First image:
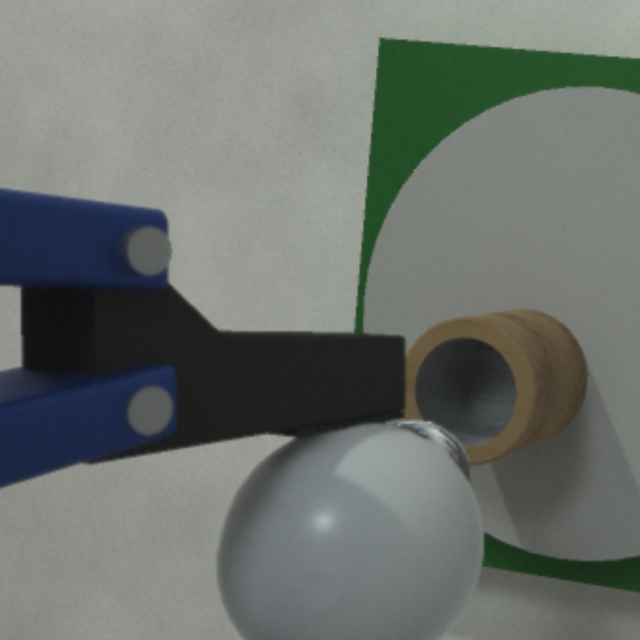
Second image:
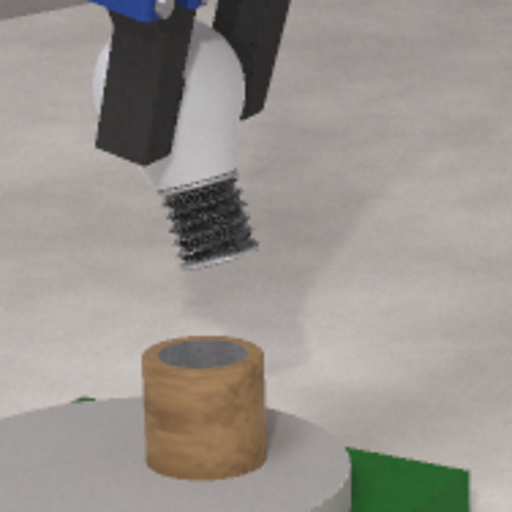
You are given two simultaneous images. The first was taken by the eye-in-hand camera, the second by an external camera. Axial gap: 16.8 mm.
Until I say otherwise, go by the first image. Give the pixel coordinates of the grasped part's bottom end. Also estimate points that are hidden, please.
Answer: (415, 474)
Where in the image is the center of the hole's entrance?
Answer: (465, 392)
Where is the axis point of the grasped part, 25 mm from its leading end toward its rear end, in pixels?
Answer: (375, 522)
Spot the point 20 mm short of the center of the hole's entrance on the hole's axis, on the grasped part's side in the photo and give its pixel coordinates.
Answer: (400, 409)
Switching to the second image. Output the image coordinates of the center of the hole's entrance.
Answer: (202, 353)
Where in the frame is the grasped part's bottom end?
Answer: (220, 260)
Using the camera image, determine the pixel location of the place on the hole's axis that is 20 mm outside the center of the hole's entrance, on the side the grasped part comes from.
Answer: (199, 258)
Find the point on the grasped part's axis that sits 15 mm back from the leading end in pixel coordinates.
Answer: (199, 188)
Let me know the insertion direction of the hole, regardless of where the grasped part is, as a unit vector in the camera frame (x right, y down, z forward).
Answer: [-0.04, 0.94, 0.35]
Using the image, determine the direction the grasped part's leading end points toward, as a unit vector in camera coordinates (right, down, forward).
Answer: [0.24, 0.95, 0.21]
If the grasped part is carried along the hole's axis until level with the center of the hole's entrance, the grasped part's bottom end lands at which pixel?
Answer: (223, 338)
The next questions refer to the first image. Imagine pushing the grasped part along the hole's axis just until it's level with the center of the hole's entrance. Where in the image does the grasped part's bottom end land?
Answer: (469, 454)
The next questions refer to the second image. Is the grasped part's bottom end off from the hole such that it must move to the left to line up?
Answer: Yes
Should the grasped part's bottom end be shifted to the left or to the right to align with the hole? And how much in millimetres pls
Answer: 4.2 mm left
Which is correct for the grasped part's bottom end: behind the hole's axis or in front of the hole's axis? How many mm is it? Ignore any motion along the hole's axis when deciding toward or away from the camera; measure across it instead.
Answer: 9.1 mm behind
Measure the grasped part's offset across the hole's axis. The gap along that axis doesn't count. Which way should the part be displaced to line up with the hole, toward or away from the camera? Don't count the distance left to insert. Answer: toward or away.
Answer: toward
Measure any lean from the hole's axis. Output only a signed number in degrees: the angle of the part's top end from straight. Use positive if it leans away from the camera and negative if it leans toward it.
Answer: 11
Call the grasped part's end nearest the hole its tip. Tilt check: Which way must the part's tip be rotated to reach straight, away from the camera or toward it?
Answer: The tip must be rotated 11° away from the camera.
